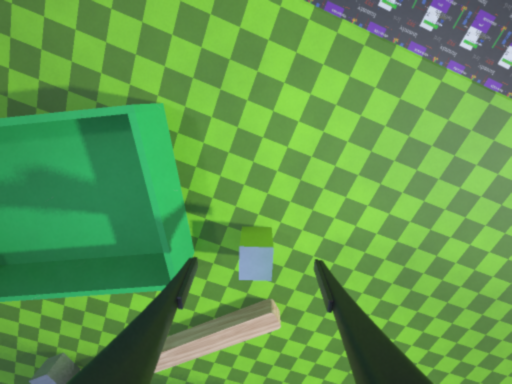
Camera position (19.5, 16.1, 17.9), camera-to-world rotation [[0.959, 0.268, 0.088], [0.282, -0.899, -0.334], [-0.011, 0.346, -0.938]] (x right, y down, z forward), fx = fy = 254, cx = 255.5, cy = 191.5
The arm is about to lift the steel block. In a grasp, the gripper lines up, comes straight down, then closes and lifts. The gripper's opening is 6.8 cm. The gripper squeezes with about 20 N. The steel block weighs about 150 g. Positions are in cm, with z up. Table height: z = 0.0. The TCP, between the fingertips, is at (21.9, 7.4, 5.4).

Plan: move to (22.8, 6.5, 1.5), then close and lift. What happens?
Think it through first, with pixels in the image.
Open fingertips: (218, 243) and (310, 244)
Their height above the table: 1.5 cm
Way in: clear.
The fingers overlap it by 1.4 cm from their tips.
Width at the pads: 2.3 cm
Once gripped, the pads press on it head-on.
Weight: about 150 g
Center of mass: (256, 252), 0.8 cm horizontally from the middle of where it's gripped
The pads can hold that.
Answer: It's held firmly, and lifts cleanly.

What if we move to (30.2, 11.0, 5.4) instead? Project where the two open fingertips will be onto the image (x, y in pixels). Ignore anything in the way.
(353, 245) and (473, 248)

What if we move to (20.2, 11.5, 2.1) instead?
(195, 173) and (300, 175)

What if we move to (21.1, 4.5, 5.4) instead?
(174, 296) and (283, 298)
